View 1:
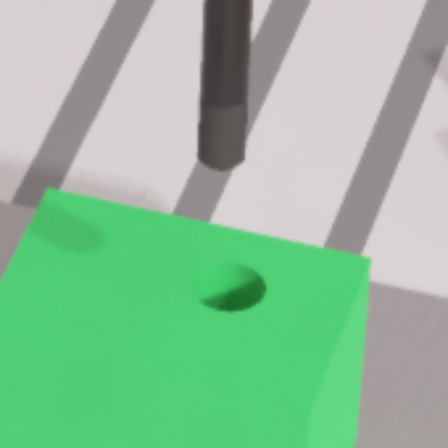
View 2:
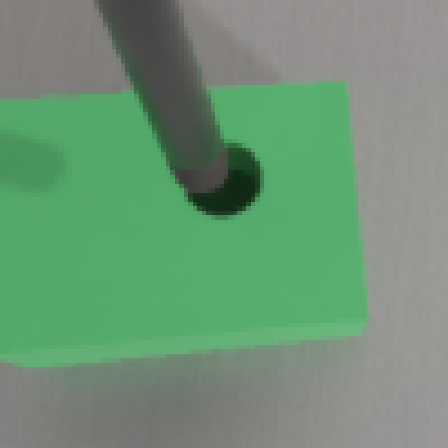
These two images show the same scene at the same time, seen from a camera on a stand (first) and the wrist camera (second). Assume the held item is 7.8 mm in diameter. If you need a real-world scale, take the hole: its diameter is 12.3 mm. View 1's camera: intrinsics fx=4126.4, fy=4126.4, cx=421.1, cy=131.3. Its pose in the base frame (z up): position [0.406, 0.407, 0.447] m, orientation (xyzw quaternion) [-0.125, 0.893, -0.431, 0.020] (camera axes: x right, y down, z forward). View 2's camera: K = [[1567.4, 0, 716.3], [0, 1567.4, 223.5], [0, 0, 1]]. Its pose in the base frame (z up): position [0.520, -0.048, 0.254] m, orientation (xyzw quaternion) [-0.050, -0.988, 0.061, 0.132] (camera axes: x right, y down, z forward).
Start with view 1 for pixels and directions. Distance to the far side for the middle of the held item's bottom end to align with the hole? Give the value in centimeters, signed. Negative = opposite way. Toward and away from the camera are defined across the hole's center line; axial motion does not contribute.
+0.3

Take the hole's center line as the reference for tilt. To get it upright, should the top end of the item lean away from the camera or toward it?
toward

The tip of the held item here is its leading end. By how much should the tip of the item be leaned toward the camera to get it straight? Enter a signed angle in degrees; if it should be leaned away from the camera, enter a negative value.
-6°
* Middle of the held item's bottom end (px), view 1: (220, 160)
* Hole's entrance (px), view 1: (228, 287)
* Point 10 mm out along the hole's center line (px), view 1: (231, 240)
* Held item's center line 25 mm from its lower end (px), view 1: (227, 28)
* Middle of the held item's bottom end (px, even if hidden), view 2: (201, 167)
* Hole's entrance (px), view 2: (222, 178)
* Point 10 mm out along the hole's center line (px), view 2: (218, 167)
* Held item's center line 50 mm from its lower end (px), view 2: (156, 48)
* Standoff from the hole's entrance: 2.9 cm
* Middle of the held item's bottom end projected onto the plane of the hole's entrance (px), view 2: (212, 198)
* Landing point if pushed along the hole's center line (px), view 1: (213, 296)

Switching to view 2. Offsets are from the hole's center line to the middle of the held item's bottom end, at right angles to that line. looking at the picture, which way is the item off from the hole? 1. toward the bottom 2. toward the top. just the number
1

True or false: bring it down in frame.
False
